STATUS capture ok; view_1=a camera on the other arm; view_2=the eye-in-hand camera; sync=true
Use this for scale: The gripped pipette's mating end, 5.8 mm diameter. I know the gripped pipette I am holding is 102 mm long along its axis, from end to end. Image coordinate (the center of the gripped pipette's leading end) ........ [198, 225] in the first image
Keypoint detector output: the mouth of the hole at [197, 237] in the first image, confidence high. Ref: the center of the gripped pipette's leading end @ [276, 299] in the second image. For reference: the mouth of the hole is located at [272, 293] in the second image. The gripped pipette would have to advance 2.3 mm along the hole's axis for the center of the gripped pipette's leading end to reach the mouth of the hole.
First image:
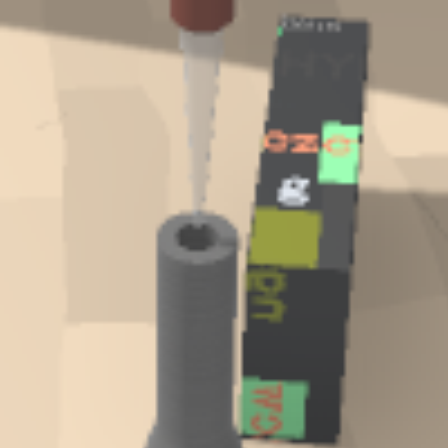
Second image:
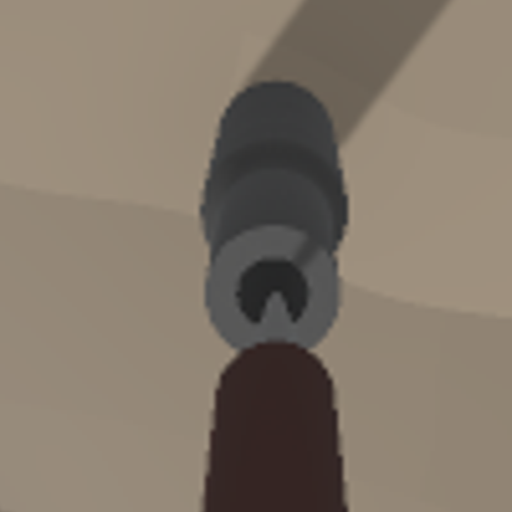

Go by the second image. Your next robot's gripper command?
It's lined up and straight, so push it straight in.
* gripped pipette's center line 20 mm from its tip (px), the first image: [200, 113]
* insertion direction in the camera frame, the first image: [0.00, 0.79, 0.62]
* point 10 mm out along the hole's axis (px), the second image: [272, 317]
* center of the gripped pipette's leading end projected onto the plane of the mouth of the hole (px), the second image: [276, 293]
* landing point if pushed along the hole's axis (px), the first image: [198, 238]
